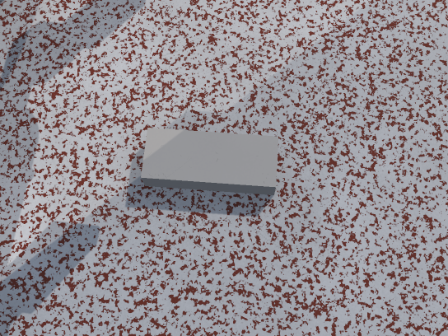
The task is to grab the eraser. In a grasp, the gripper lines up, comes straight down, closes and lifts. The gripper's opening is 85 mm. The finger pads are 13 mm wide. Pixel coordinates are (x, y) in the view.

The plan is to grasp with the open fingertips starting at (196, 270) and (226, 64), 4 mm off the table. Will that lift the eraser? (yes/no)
yes
